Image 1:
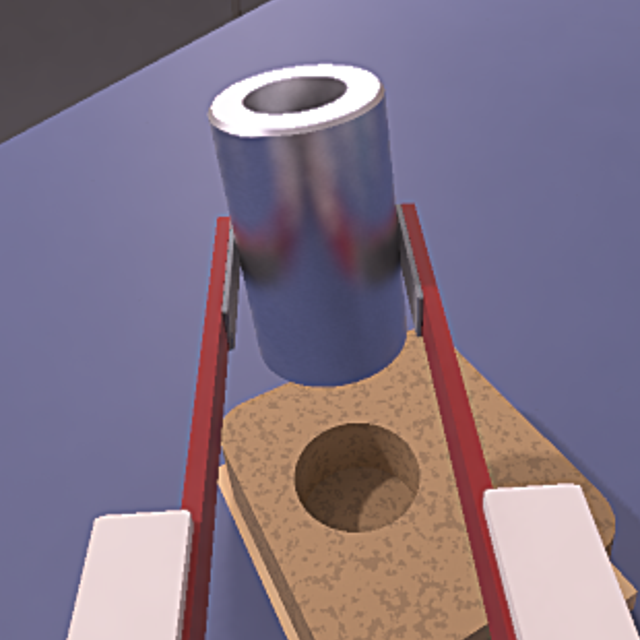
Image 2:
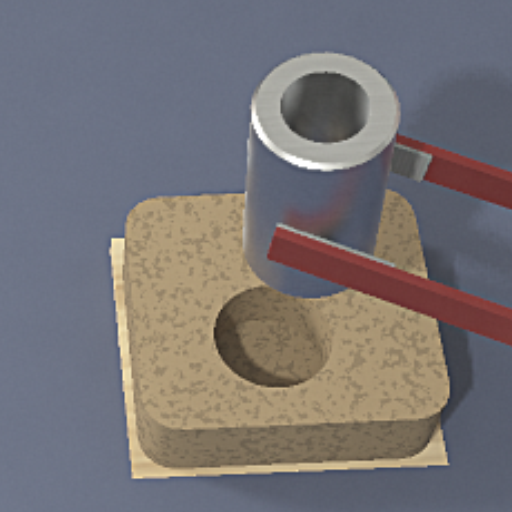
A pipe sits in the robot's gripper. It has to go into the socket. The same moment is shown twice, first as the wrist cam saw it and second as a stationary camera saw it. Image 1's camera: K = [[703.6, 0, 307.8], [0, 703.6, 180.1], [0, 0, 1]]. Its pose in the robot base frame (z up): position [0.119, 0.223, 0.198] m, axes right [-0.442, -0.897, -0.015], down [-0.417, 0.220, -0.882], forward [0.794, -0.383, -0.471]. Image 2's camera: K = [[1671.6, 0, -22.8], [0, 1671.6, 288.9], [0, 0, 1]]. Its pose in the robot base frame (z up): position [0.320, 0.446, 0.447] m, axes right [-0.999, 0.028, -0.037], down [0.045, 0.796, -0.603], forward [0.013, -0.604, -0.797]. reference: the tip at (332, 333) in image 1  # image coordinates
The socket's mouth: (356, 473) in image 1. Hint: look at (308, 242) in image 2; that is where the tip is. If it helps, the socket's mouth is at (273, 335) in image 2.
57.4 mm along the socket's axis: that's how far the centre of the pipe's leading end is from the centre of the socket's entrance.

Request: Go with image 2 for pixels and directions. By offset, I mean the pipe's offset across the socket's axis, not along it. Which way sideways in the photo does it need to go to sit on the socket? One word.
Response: left

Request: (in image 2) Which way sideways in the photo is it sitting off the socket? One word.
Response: right

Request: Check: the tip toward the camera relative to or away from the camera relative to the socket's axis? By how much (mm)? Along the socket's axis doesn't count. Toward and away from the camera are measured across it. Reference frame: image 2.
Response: 2.8 mm toward

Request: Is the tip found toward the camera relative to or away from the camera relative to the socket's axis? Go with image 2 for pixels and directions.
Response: Toward

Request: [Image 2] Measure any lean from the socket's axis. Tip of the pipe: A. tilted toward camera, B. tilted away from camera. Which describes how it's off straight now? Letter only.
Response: B
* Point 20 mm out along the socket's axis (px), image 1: (351, 425)
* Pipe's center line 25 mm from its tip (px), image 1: (318, 245)
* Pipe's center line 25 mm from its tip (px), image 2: (314, 190)
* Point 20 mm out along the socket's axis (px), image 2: (281, 301)
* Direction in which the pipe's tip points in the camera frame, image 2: [0.10, 0.51, 0.85]
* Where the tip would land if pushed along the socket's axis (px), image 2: (282, 346)
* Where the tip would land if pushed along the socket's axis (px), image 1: (349, 486)

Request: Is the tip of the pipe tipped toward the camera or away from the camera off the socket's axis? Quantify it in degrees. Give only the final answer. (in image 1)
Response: 3° toward
